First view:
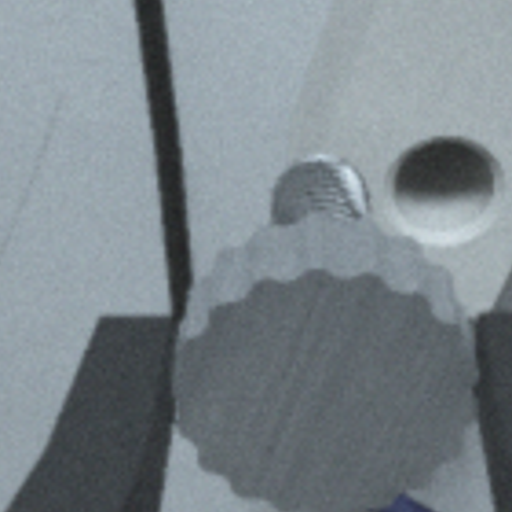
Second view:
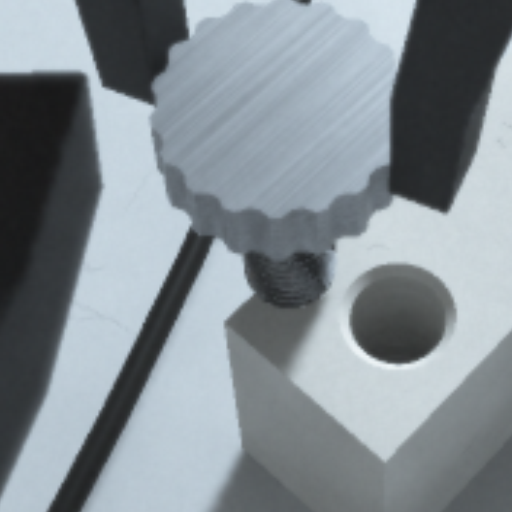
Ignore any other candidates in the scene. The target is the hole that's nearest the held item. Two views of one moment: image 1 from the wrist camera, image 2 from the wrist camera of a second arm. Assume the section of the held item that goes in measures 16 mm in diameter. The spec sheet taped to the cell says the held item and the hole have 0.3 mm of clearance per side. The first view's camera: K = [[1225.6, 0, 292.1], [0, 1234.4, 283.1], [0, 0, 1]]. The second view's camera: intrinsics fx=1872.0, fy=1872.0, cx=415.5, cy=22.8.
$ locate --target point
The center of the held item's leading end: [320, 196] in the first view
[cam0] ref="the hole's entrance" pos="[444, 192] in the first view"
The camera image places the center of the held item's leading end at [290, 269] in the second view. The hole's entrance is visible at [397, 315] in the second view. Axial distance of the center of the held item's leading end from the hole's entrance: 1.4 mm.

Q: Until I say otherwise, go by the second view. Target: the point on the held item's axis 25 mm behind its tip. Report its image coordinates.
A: [285, 197]
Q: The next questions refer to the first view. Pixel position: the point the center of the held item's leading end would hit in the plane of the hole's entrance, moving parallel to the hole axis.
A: [320, 192]
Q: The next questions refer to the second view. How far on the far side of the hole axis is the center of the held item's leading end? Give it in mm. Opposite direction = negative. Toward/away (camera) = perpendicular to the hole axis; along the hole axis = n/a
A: +9
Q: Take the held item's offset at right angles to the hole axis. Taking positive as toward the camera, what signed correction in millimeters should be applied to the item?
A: +9 mm
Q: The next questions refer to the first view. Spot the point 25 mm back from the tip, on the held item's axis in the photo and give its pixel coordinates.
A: [322, 279]
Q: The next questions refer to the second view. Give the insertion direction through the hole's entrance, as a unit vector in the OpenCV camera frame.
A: [-0.02, 0.58, 0.82]
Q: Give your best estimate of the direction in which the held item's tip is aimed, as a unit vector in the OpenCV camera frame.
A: [-0.02, 0.57, 0.82]
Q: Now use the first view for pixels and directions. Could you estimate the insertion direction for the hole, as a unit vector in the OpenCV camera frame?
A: [0.02, -0.53, 0.85]
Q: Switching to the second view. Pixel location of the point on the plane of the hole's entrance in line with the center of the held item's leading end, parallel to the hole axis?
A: [290, 272]
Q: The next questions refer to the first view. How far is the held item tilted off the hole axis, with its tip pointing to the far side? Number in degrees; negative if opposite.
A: 0
